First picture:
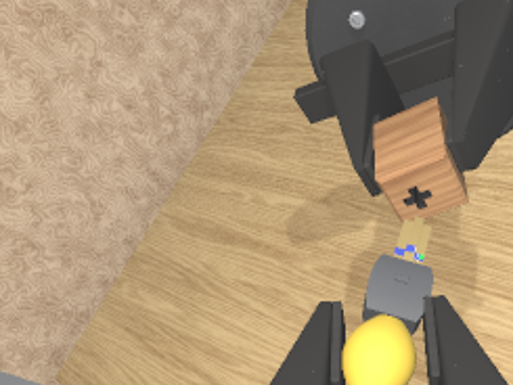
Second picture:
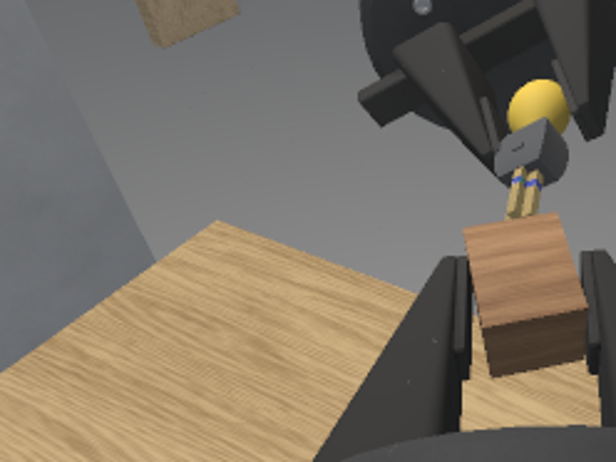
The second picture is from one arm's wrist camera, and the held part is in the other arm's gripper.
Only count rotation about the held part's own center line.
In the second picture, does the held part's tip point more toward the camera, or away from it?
Toward
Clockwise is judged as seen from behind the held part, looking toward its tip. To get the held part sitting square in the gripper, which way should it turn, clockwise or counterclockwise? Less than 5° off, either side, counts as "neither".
Counterclockwise
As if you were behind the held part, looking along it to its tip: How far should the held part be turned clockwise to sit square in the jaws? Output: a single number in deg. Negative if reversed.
-10
